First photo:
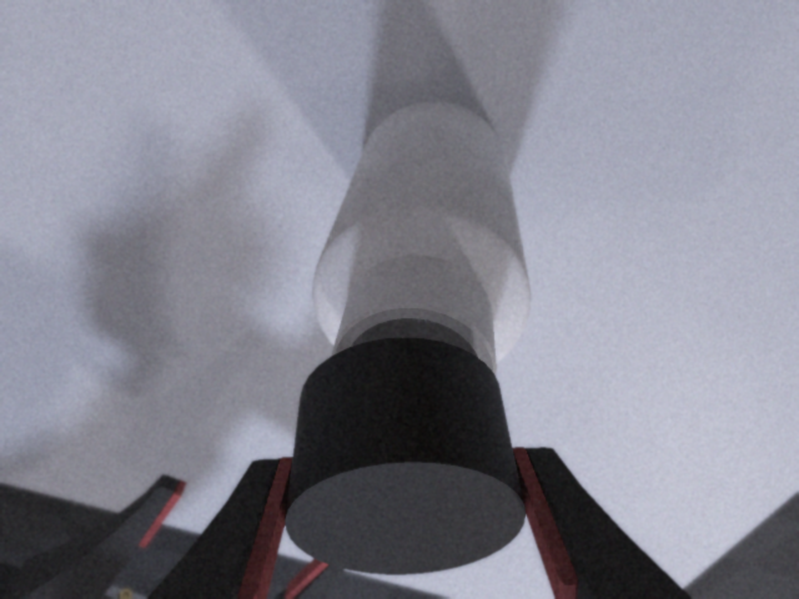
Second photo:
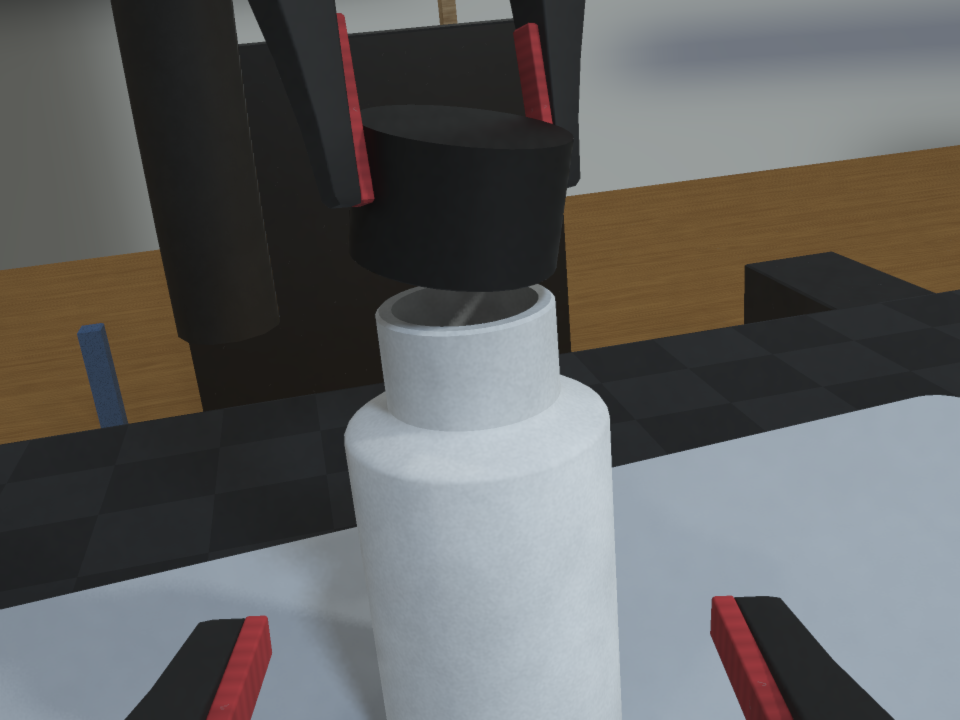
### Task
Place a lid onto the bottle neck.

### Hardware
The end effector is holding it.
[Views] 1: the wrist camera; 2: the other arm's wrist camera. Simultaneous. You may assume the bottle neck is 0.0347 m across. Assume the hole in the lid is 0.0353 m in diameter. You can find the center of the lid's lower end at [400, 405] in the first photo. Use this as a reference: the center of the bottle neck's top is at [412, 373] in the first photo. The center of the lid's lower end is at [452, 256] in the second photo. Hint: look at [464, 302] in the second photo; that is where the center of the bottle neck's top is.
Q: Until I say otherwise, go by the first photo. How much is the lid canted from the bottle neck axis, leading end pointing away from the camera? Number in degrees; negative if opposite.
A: -8

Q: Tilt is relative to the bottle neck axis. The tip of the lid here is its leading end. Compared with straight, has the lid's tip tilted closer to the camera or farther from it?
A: Closer to the camera.

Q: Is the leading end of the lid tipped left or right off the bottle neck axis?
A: left

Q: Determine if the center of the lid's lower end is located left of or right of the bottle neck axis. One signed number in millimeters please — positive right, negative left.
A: -1.6
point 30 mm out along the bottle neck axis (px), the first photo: [399, 495]
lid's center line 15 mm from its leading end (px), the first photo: [403, 474]
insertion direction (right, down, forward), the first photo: [0.09, -0.56, 0.82]
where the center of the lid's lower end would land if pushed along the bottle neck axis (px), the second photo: [457, 304]
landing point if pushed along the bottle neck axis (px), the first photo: [404, 372]

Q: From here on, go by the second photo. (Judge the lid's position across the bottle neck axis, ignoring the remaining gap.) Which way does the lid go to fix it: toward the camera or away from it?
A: Away from the camera, 0.8 mm.

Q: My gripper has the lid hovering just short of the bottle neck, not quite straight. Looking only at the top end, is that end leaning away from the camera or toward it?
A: Toward the camera.

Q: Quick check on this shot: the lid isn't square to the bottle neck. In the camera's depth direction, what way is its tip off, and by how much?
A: Away from the camera, 4°

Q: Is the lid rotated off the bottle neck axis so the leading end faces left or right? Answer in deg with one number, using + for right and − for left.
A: -10

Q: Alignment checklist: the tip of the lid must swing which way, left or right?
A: right

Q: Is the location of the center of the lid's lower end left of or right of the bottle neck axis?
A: left

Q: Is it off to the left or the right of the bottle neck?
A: left
